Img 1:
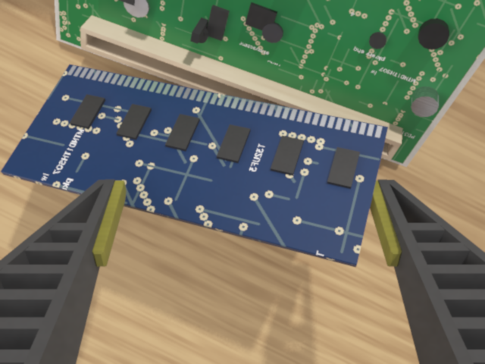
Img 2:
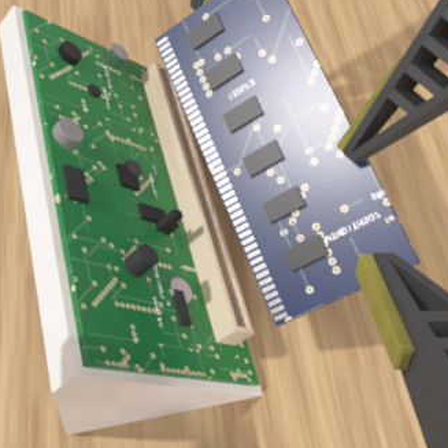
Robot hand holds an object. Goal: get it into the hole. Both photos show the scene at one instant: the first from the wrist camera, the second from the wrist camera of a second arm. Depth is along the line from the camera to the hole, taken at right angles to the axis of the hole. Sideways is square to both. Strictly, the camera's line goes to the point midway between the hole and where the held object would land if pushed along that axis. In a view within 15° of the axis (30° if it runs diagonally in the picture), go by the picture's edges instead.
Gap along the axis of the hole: 8.9 mm
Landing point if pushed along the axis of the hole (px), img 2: [190, 191]

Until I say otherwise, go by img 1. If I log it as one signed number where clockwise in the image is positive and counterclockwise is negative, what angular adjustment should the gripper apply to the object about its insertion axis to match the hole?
15°

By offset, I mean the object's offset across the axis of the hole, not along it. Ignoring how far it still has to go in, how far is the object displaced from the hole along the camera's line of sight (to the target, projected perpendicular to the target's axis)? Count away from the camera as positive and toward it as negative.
-4.4 mm

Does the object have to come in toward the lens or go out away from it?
out
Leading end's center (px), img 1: [217, 94]
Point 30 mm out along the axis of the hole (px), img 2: [274, 119]
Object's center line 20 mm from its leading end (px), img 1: [191, 153]
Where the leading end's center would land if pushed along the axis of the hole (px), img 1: [226, 76]
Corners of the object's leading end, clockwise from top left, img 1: [76, 65], [379, 124], [378, 128], [78, 68]
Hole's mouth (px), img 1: [238, 95]
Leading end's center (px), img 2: [212, 174]
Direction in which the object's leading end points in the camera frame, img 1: [0.31, -0.83, 0.47]
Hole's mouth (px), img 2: [199, 183]
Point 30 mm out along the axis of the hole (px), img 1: [207, 165]

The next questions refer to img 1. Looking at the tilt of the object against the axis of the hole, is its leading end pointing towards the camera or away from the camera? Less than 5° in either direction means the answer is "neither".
Towards

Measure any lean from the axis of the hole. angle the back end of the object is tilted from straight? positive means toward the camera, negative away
-14°
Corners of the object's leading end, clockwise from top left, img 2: [156, 46], [159, 48], [274, 318], [272, 318]

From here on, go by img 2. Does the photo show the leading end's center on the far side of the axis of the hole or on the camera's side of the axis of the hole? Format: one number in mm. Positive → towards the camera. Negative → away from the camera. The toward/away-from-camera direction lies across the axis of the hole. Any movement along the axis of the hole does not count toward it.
6.9

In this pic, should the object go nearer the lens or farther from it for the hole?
Farther
